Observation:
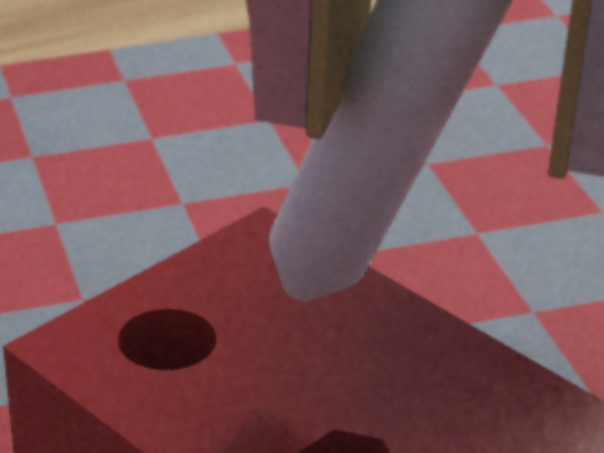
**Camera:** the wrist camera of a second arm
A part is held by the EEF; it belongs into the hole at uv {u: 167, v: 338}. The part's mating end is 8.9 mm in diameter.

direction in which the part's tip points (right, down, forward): [-0.20, 0.61, 0.77]

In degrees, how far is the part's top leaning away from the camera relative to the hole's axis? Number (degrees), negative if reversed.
-16
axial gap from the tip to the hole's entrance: 8.9 mm

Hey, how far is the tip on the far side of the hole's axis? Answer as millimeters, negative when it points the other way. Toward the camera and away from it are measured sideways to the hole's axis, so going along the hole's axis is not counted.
-3.6
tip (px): [300, 285]
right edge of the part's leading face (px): [318, 288]
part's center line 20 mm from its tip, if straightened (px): [305, 90]
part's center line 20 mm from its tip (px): [374, 137]

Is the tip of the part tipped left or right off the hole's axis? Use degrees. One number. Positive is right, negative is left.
-15

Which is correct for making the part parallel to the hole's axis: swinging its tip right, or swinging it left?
right
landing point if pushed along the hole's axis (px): [298, 363]

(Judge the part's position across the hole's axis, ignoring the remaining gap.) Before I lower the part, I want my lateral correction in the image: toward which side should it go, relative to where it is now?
The left.
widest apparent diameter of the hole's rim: 99 px
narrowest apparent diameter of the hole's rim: 61 px
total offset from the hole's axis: 12.7 mm
